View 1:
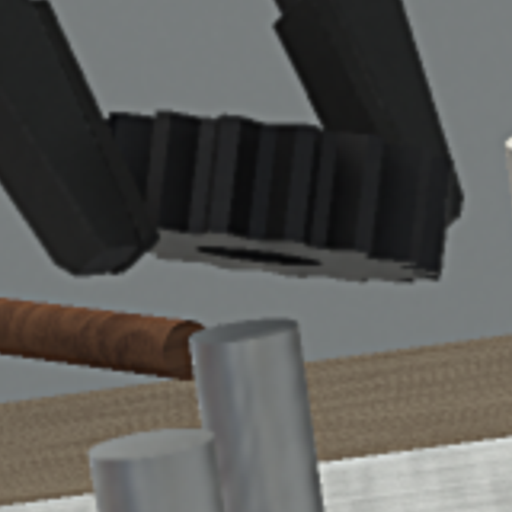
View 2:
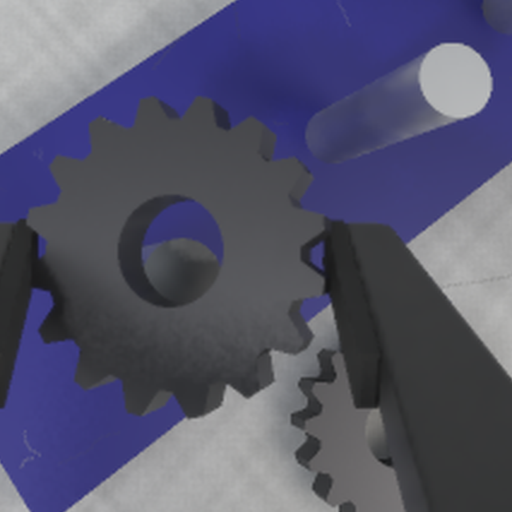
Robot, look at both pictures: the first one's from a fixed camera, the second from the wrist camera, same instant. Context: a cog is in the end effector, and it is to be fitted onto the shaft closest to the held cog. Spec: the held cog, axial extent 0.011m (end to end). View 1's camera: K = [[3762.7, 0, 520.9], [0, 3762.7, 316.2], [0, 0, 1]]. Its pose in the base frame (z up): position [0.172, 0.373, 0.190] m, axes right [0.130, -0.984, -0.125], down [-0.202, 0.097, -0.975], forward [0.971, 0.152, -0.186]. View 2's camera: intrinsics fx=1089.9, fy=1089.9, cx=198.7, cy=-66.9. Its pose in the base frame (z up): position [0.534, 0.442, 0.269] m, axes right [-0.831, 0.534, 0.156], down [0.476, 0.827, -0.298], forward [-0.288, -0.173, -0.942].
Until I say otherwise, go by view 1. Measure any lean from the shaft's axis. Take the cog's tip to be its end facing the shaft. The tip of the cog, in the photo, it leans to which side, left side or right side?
left
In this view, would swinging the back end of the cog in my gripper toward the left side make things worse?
No
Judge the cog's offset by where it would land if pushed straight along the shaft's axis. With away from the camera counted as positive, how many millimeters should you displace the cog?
2.4 mm
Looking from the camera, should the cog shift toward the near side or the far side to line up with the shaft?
Far side
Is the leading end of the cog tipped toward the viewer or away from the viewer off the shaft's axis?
Toward
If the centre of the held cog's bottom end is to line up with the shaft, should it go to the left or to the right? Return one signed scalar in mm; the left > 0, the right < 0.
+2.4
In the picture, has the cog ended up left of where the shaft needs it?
No
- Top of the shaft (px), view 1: (243, 330)
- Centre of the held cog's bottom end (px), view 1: (258, 256)
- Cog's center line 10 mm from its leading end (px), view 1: (271, 151)
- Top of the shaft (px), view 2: (182, 281)
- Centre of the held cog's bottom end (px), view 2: (190, 252)
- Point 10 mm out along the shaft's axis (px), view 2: (194, 281)
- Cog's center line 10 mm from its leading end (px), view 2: (171, 250)
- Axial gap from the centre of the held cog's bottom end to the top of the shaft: 7.3 mm
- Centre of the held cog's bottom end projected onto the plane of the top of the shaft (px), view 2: (182, 253)
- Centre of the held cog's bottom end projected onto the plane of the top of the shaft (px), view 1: (269, 331)
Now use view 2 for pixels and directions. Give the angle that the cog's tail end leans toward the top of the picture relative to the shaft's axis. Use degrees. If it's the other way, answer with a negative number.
0
